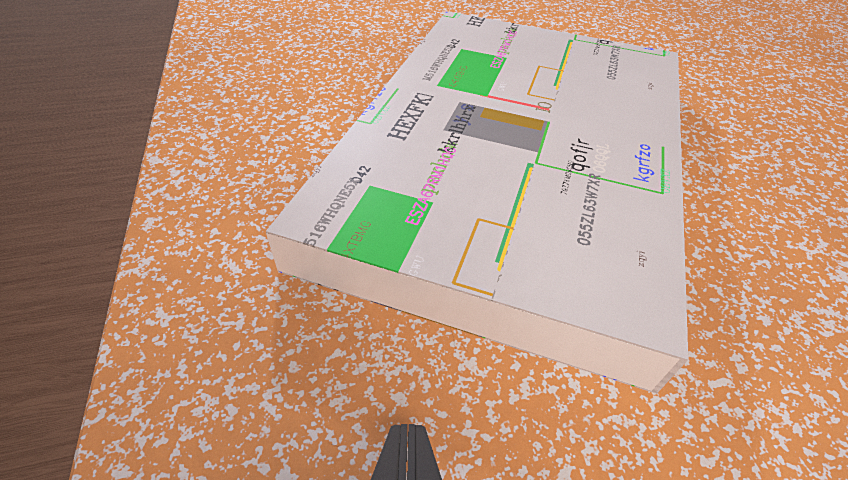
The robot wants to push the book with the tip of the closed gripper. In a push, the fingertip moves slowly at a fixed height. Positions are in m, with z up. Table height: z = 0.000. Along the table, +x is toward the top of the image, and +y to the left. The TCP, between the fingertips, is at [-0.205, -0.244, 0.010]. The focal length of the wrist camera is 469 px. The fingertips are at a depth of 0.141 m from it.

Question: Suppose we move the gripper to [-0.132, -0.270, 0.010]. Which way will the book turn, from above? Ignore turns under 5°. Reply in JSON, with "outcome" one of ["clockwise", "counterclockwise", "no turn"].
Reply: {"outcome": "no turn"}
